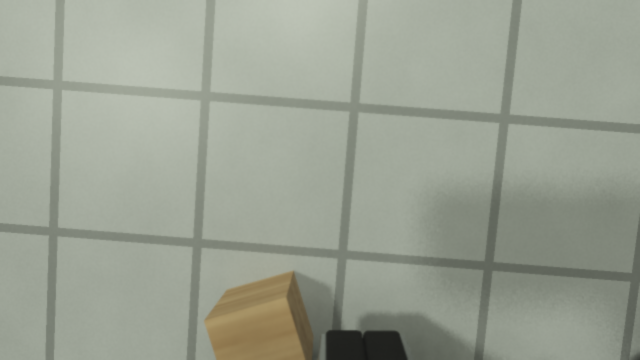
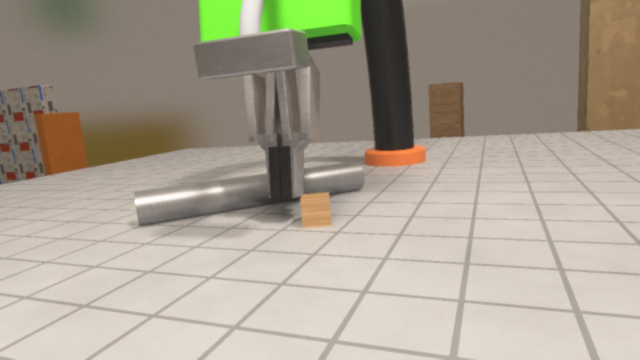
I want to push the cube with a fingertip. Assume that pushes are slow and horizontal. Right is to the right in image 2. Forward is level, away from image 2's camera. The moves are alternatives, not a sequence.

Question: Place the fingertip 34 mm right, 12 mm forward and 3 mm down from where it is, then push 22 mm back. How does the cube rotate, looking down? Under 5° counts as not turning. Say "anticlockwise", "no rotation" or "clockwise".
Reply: clockwise

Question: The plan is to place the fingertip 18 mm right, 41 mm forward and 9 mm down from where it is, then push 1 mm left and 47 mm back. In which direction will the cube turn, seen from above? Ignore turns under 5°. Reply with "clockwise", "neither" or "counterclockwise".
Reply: counterclockwise

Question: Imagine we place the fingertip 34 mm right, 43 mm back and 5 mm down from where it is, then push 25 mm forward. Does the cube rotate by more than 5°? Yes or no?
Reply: Yes

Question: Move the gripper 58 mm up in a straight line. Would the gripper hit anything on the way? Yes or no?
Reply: No

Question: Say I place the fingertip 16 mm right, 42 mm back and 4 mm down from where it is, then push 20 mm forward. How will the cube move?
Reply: It slides, and turns clockwise by about 15° (seen from above).

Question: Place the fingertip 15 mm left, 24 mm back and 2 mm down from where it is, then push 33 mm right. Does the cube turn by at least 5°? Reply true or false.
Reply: true

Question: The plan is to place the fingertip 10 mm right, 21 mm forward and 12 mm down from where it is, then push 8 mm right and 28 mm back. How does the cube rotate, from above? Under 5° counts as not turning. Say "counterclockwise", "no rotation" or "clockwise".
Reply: counterclockwise
